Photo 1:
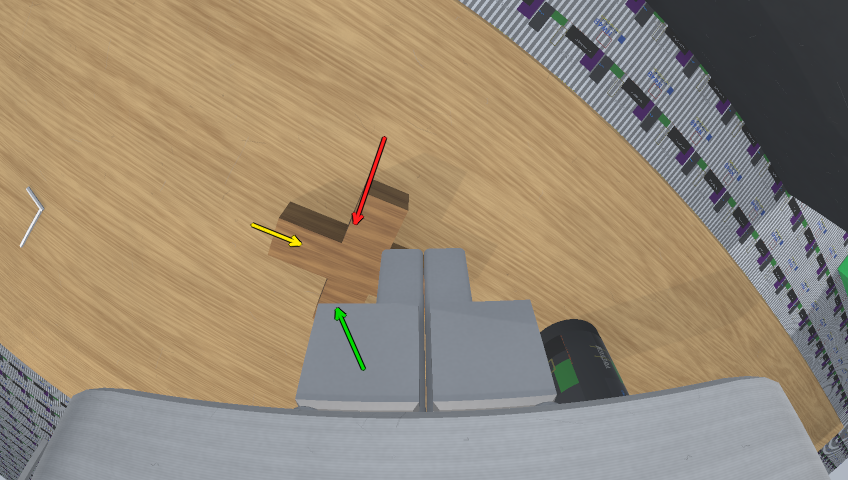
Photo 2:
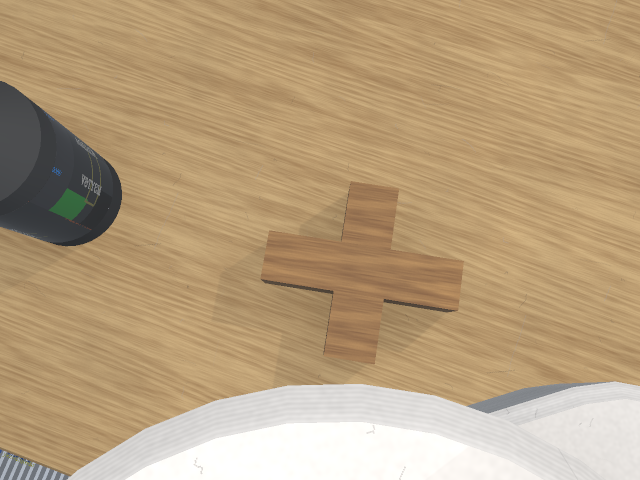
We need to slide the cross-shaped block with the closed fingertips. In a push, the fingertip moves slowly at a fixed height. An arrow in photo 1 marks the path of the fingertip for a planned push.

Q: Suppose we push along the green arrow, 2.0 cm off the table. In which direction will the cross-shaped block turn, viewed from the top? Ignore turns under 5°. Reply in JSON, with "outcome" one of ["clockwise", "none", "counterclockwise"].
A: {"outcome": "clockwise"}
